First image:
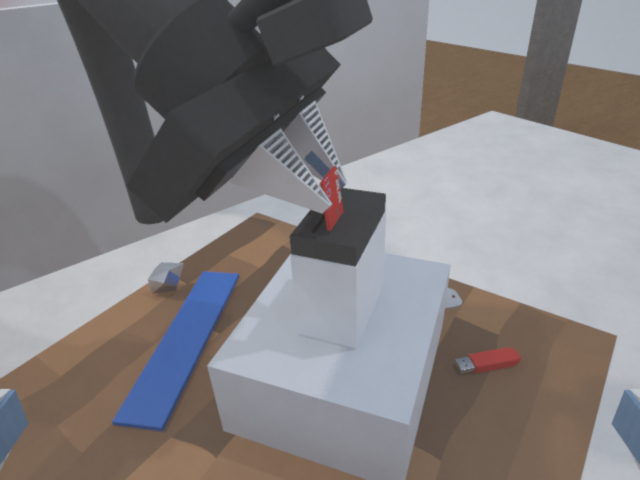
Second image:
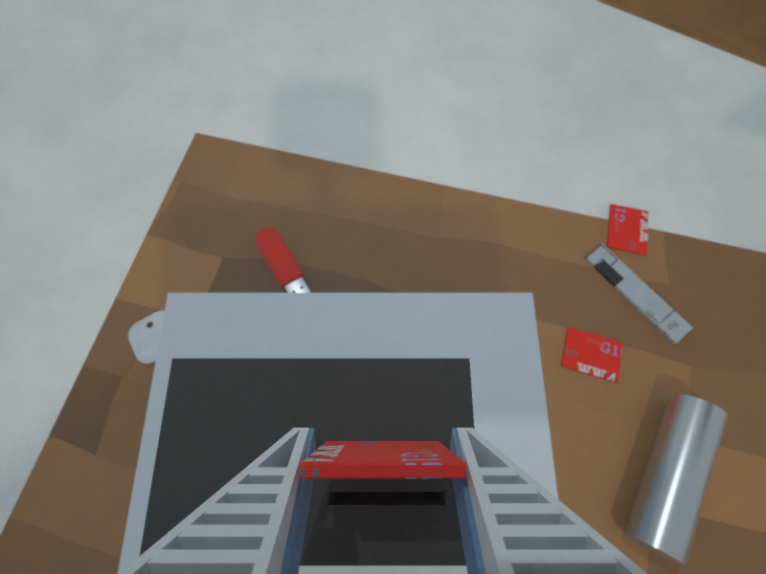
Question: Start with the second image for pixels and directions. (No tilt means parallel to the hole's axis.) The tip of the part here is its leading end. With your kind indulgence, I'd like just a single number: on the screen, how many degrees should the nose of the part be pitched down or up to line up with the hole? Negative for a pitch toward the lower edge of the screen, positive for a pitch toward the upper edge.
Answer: -6.9°
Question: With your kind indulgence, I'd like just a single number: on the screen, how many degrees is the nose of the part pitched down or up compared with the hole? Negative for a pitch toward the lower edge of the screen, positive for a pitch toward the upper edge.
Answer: +6.9°
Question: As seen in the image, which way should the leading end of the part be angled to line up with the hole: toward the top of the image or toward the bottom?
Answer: bottom
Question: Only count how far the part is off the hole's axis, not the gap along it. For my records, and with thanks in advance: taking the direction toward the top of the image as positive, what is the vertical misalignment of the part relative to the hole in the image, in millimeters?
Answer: +10 mm
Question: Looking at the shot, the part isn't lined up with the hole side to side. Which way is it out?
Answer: Left
